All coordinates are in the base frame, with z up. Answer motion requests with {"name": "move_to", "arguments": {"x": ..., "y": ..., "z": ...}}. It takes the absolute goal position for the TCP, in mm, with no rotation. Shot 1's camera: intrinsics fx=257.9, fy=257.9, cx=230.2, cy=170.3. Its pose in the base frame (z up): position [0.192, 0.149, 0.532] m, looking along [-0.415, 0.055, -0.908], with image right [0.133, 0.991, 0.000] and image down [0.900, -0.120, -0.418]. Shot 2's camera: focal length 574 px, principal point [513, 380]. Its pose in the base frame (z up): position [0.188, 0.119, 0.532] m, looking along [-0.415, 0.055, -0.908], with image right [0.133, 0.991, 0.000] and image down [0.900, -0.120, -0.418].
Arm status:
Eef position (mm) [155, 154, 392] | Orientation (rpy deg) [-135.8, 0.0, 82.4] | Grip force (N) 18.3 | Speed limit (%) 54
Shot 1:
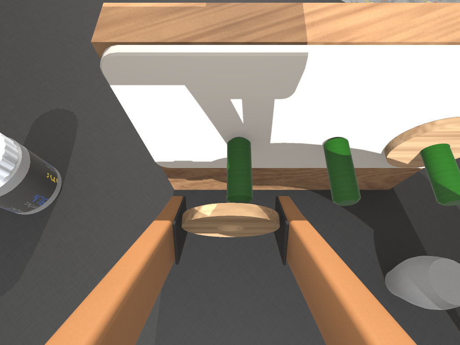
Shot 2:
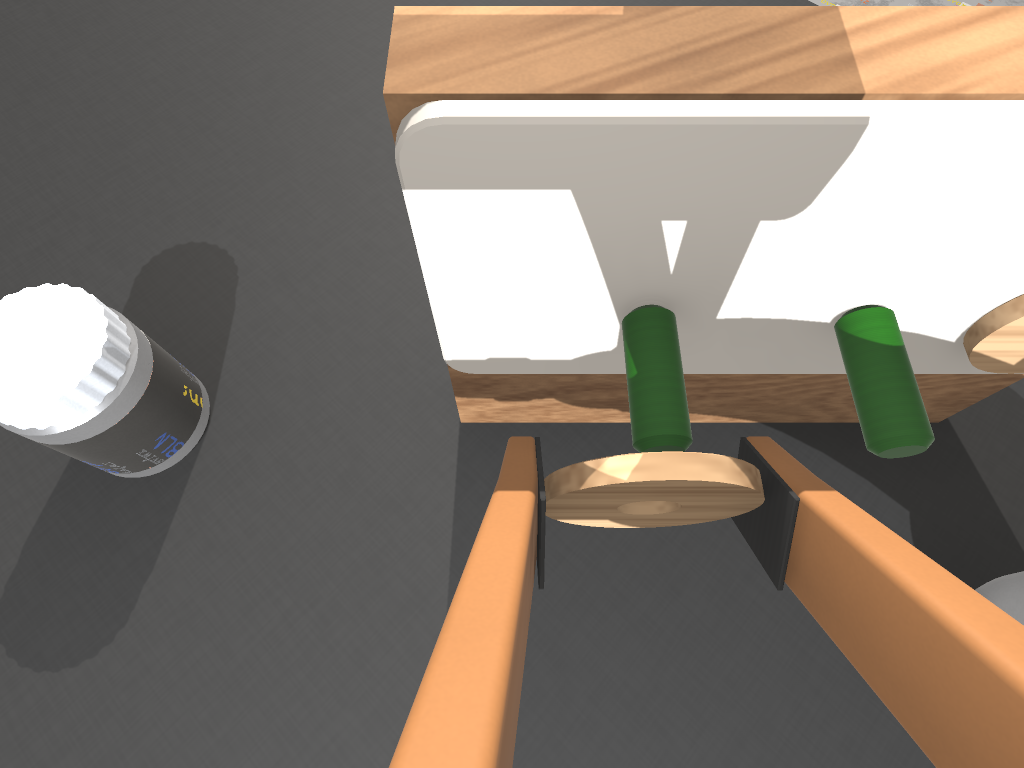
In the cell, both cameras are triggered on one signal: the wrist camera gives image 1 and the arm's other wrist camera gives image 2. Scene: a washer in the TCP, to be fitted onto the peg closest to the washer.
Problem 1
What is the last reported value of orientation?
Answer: [-135.8, 0.0, 82.4]
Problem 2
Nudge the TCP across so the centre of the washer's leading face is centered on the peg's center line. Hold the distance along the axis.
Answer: {"name": "move_to", "arguments": {"x": 156, "y": 159, "z": 392}}
